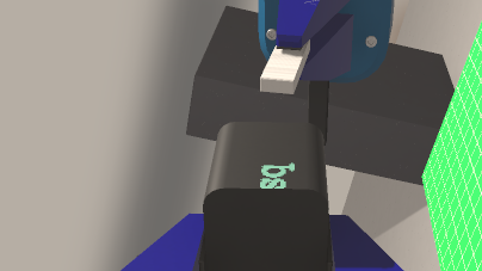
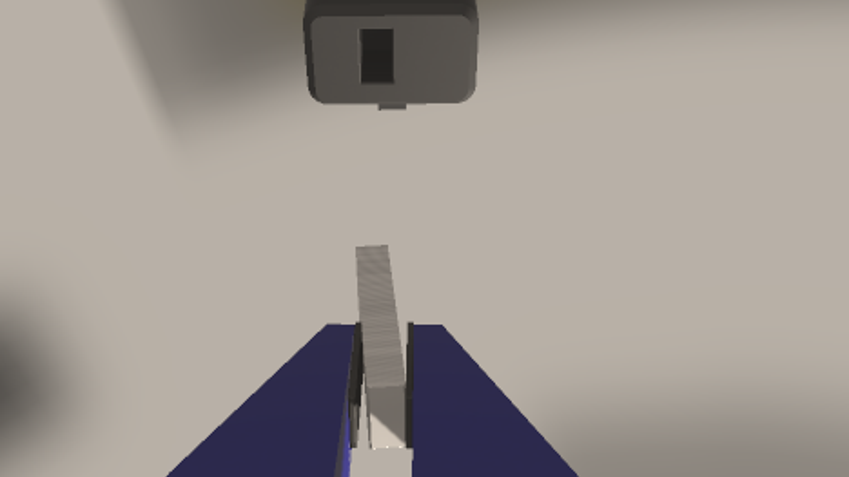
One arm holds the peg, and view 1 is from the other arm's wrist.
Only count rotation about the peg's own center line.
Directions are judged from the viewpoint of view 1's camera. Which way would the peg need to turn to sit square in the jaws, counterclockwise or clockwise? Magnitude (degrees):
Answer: counterclockwise, 1°

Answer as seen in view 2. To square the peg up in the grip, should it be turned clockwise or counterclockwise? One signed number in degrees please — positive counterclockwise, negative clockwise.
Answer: -1
